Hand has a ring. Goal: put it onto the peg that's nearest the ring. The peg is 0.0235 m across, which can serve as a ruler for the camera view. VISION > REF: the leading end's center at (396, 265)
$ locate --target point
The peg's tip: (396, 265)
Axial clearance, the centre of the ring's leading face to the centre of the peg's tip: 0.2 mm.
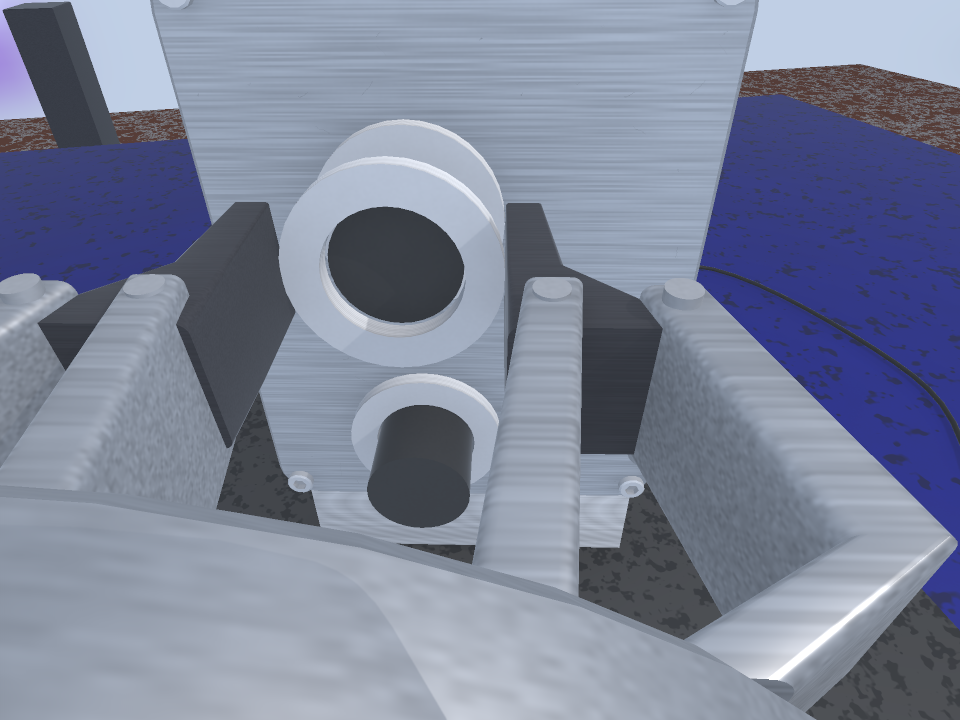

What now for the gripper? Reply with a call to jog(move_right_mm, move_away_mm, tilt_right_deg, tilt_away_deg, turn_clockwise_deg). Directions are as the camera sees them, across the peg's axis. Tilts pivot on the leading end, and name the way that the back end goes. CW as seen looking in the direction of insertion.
jog(0.0, 0.0, 0, 0, 0)
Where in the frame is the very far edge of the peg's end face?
(379, 319)
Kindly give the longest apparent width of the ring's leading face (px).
222
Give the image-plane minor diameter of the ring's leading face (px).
194
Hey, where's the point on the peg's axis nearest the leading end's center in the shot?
(396, 265)
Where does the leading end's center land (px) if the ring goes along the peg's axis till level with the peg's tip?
(396, 265)
